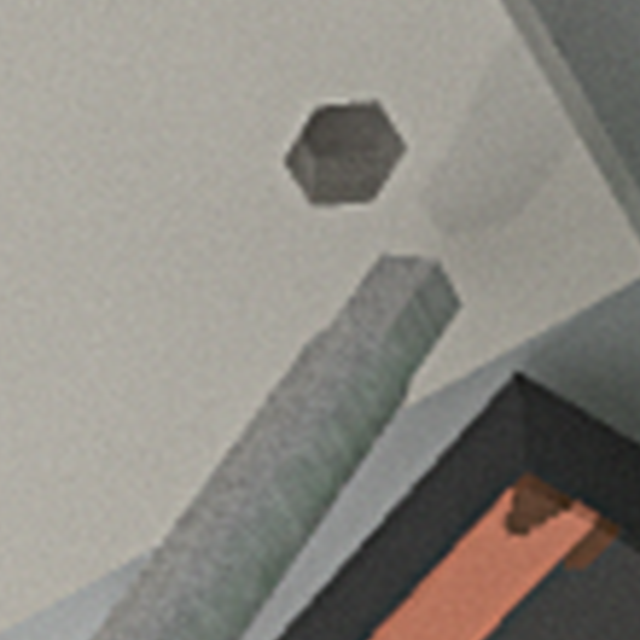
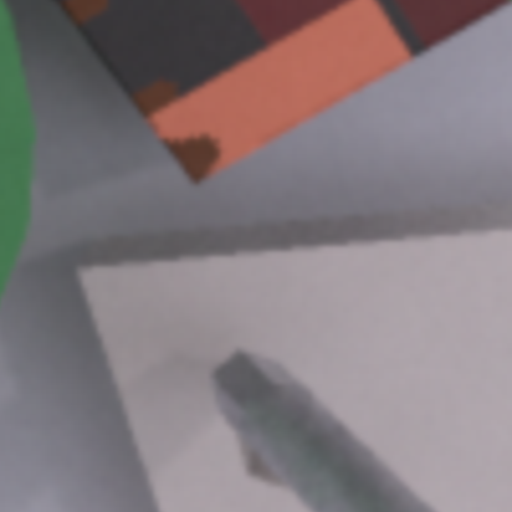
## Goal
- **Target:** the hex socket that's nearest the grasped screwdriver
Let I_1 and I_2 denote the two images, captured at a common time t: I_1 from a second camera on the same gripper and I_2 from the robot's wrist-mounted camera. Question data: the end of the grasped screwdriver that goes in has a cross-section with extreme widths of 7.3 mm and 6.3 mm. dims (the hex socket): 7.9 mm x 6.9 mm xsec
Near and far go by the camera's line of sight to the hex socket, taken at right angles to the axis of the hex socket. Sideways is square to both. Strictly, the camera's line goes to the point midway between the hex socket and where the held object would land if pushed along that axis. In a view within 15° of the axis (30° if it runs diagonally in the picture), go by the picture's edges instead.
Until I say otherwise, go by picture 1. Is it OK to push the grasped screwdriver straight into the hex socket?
No. Tilt the grasped screwdriver's back end 20.1 degrees right and 4.1 degrees towards the camera, pivoting on its tip. Move the grasped screwdriver 4 mm left and 8 mm towards the camera. Then push it straight in.
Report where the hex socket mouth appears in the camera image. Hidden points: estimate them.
(344, 154)
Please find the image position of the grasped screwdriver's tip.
(409, 296)
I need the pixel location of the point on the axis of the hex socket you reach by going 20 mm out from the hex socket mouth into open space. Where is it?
(342, 279)
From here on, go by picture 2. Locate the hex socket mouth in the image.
(278, 451)
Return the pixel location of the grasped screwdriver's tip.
(248, 386)
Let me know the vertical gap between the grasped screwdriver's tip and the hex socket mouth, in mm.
7
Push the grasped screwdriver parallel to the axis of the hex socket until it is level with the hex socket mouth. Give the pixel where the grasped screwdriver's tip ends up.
(252, 365)
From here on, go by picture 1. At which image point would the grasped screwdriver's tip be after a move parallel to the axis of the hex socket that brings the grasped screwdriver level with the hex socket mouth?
(407, 253)
